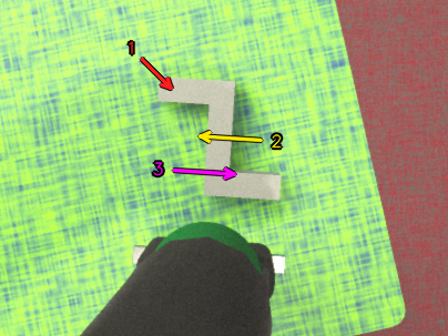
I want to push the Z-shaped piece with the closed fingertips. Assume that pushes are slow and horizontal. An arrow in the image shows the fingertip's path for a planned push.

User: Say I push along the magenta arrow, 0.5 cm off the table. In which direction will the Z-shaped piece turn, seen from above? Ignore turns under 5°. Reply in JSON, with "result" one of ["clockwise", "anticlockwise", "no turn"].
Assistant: {"result": "anticlockwise"}
